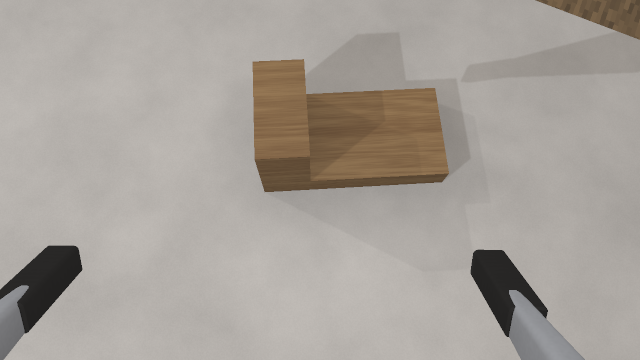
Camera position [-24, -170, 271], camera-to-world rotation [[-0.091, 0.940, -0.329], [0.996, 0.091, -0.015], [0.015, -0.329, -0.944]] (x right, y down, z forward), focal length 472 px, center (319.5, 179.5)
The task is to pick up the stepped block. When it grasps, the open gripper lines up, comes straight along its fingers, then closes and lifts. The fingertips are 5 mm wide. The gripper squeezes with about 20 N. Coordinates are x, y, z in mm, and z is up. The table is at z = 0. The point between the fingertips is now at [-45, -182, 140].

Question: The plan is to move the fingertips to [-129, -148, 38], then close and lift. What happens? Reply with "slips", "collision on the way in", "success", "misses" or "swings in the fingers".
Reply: collision on the way in

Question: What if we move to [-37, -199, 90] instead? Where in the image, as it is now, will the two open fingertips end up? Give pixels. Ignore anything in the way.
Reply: [93, 299] and [384, 301]

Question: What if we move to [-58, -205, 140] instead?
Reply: [14, 204] and [391, 209]
